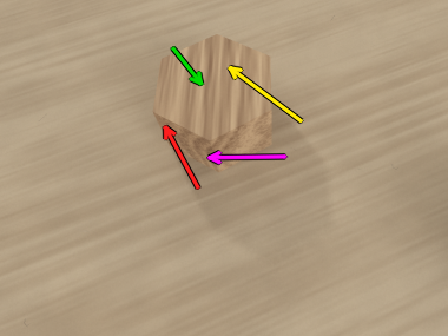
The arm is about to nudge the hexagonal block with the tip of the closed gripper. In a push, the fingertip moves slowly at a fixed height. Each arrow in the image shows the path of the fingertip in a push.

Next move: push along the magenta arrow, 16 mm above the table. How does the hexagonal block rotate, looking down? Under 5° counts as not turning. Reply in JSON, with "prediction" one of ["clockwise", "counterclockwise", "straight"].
{"prediction": "clockwise"}
